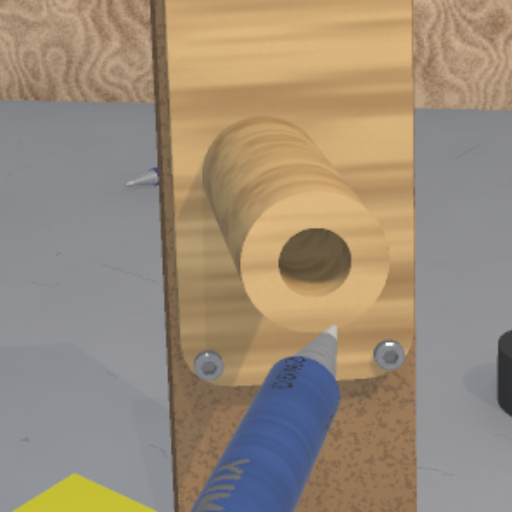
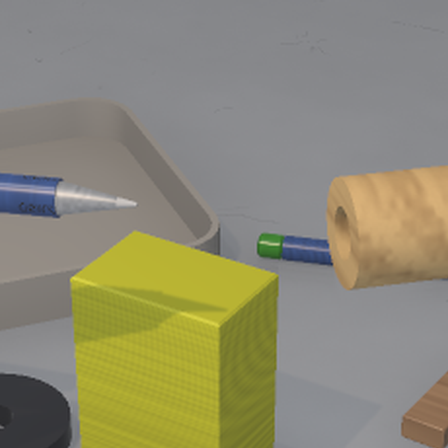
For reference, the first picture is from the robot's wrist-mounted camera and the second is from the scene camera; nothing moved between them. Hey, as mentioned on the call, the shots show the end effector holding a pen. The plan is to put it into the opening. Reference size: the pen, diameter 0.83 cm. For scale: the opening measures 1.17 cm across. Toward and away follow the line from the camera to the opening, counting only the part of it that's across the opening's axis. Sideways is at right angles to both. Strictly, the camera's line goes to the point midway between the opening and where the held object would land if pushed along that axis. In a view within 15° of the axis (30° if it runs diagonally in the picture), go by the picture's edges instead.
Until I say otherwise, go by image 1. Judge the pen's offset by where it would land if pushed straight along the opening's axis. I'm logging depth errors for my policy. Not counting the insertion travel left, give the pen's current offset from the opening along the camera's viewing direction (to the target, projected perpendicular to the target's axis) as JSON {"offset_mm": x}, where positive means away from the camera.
{"offset_mm": -10.6}
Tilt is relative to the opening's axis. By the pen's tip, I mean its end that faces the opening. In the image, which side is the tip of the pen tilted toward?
Right
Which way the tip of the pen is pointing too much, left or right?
It points too much to the right.
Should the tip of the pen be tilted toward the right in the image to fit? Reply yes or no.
no
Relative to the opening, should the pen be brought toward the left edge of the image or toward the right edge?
It should be brought toward the right edge.
